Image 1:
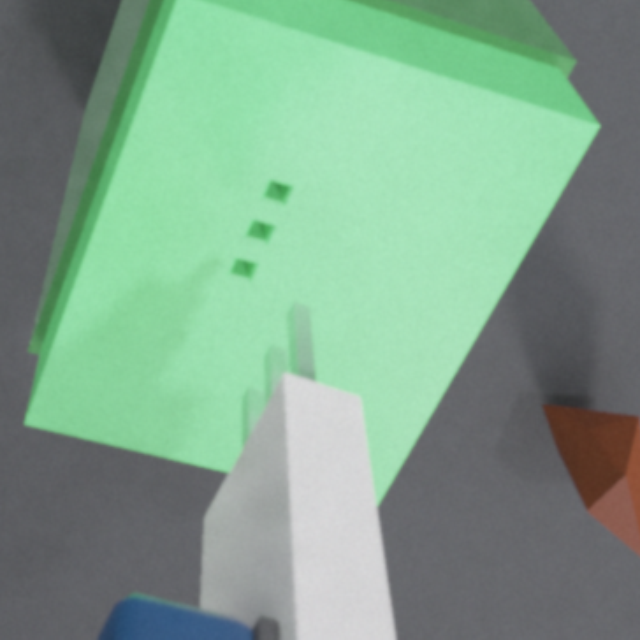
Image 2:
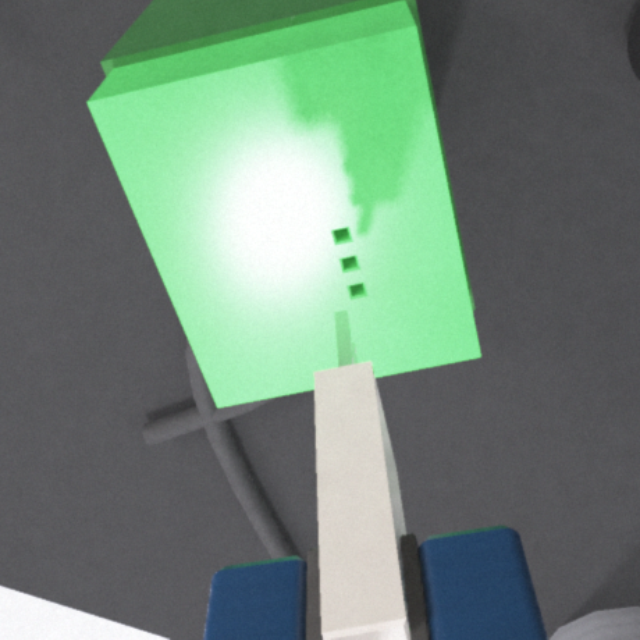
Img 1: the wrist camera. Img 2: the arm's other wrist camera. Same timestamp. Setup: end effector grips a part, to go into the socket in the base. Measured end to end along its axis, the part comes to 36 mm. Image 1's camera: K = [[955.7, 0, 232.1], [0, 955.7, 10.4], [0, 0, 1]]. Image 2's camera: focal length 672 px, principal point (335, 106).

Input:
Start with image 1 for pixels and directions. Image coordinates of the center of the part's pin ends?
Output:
(275, 353)
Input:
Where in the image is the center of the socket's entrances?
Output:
(259, 232)
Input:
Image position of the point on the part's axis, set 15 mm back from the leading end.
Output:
(281, 504)
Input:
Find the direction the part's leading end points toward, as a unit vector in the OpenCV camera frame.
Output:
[0.01, -0.40, 0.92]
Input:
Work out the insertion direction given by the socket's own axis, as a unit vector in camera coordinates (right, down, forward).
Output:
[-0.02, -0.41, 0.91]
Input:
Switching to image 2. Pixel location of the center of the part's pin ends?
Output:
(349, 347)
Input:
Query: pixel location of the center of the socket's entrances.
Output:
(349, 264)
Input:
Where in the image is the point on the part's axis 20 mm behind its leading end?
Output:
(364, 498)
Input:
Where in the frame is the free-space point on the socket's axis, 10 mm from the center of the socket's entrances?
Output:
(352, 311)
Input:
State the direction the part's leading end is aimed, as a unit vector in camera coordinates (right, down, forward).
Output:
[-0.05, -0.40, 0.92]
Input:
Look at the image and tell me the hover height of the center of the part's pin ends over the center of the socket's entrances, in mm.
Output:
16
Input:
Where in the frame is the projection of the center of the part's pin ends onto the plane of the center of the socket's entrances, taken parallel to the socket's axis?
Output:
(345, 264)
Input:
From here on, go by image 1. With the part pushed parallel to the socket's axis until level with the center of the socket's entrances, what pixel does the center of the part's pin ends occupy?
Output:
(265, 235)
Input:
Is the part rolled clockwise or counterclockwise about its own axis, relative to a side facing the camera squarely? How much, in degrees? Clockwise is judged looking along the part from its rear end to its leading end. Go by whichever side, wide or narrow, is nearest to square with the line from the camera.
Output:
24° clockwise
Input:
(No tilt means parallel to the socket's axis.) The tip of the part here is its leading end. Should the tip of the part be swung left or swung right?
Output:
It should be swung left.
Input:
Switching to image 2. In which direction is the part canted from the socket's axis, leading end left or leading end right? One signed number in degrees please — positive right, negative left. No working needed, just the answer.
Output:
-2
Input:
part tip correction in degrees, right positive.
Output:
2
